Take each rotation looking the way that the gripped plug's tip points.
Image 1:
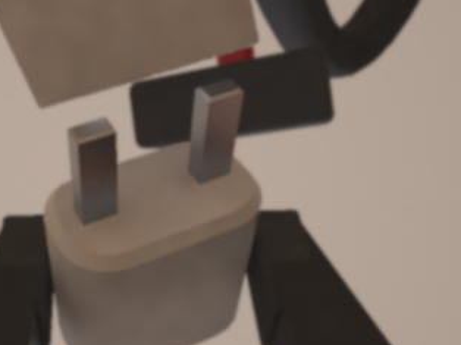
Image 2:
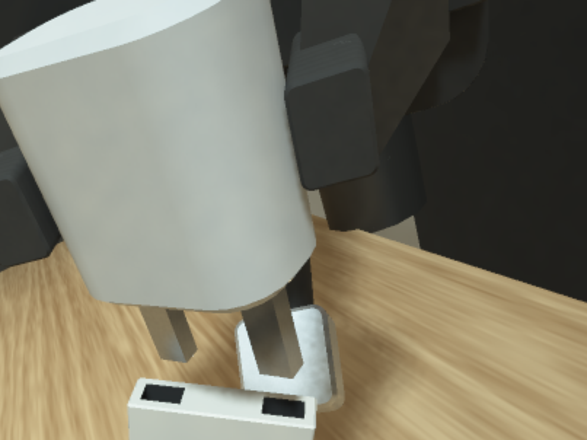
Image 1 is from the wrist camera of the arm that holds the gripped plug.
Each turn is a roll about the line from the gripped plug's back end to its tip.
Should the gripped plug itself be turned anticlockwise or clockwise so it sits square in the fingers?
Anticlockwise
